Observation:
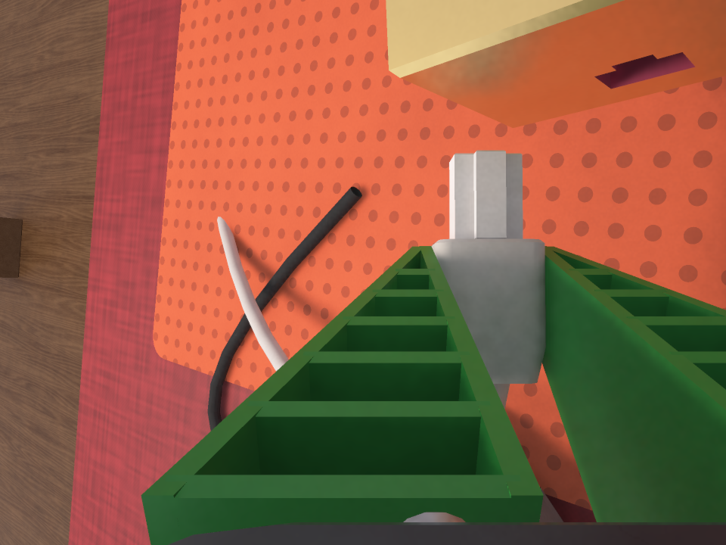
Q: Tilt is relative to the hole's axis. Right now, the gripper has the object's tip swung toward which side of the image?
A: Right
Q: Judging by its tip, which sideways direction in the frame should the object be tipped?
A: Left
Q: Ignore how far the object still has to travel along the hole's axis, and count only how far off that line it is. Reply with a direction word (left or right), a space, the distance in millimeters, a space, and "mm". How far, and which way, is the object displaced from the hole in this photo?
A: left 25 mm
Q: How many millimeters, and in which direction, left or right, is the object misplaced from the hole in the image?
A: 25 mm, left
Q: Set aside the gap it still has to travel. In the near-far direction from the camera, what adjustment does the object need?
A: Move it nearer the camera.
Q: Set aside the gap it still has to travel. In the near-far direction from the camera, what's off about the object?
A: It's too far from the camera.
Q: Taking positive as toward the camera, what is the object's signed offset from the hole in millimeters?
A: -10 mm
